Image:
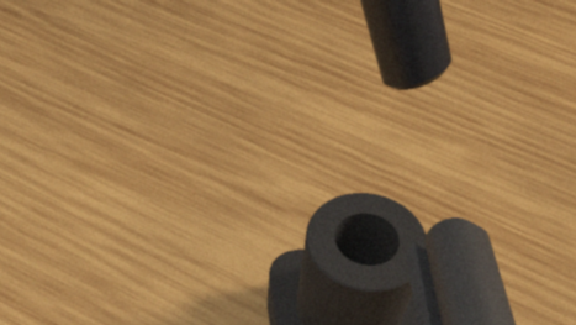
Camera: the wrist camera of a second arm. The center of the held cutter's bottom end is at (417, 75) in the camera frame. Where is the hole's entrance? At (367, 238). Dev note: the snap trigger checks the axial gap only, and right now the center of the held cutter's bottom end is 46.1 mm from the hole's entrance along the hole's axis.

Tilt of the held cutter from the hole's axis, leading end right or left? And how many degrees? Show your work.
Leading end at (417, 75)
10 mm back along its center line: (403, 16)
If it were straight, that would be at (432, 22)
The difference has a component of 29.7 px left
At about 6.42 px/mm, that's 29.7 / 6.42 = 4.6 mm
Its back end leans asin(4.6 / 10) = 27° that way, so its leading end points right
Final answer: right, 27 degrees

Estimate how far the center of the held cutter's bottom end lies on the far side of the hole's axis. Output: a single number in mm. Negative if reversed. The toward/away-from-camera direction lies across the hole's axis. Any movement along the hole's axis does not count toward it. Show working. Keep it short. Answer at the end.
Leading end at (417, 75), hole at (367, 238)
Gap along the axis ≈ 46.1 mm
Pushed straight in, it lands at (371, 243)
Its miss has a component of 3.7 px to the near side
Scale that way ≈ 3.54 px/mm
Offset = 3.7 / 3.54 = 1.0 mm
Final answer: -1.0

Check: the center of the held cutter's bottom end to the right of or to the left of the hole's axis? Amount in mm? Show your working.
Leading end at (417, 75), hole at (367, 238)
Gap along the axis ≈ 46.1 mm
Pushed straight in, it lands at (371, 243)
Its miss has a component of 5.6 px right
Scale that way ≈ 4.49 px/mm
Offset = 5.6 / 4.49 = 1.2 mm
Final answer: right, 1.2 mm

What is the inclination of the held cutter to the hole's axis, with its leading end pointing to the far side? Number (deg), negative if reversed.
-12
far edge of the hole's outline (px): (373, 214)
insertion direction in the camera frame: [-0.05, 0.50, 0.87]
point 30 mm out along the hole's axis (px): (393, 140)
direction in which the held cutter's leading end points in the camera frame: [0.35, 0.71, 0.61]
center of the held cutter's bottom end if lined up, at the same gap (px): (411, 69)
